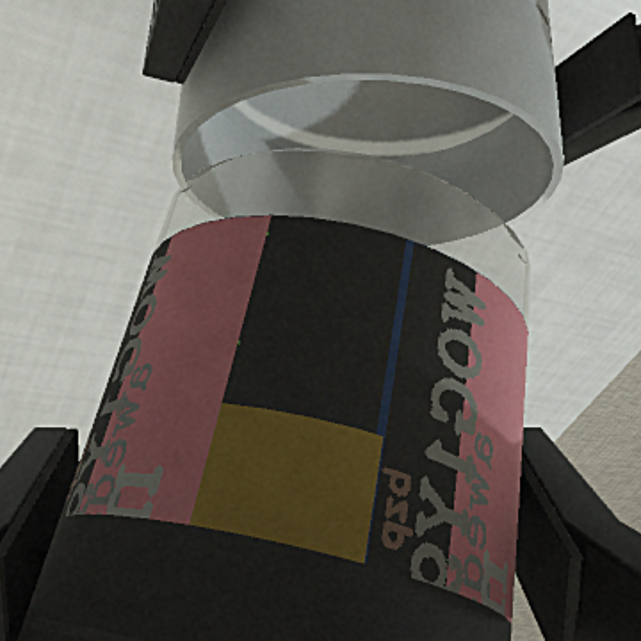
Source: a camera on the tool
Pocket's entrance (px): [363, 182]
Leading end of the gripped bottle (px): [345, 252]
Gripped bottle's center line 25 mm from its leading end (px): [316, 394]
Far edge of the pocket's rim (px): [360, 249]
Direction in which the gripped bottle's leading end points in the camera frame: [0.20, -0.83, 0.51]
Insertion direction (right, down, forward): [0.05, -0.91, 0.40]
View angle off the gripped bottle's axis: 61°
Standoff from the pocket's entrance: 14 mm
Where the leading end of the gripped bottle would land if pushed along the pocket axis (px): [347, 178]

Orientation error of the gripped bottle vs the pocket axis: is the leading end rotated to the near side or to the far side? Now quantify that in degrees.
Far side, 8°

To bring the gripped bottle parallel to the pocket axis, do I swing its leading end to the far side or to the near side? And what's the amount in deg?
Near side, 8°

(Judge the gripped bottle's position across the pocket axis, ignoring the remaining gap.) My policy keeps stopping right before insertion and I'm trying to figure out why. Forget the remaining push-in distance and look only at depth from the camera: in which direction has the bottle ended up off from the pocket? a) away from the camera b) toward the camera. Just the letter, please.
b

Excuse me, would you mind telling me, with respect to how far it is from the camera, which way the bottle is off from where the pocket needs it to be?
Too near the camera

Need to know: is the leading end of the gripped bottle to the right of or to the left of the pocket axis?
Left

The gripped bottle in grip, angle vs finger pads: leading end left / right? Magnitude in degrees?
Right, 12°

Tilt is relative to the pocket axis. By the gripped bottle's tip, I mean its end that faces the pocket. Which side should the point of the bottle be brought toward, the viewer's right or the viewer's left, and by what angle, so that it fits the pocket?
The viewer's left, 8°

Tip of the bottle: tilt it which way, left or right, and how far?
8° to the left
